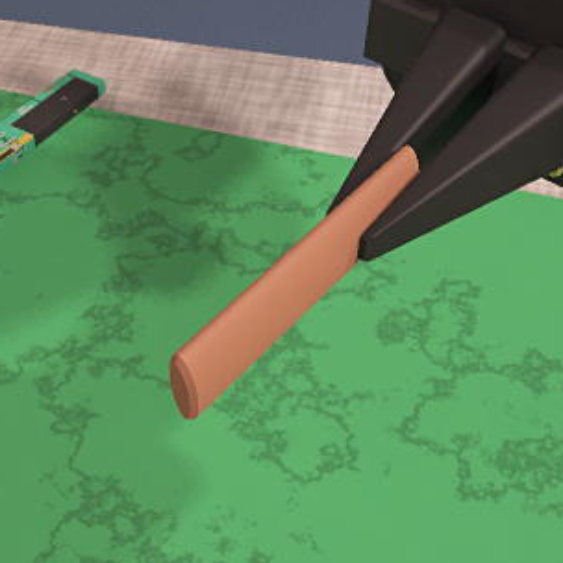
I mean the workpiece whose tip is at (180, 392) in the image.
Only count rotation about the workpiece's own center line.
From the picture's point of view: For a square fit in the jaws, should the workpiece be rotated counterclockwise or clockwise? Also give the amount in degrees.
6 degrees clockwise

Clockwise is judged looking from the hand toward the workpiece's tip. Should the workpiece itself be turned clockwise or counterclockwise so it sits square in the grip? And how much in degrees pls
6 degrees counterclockwise
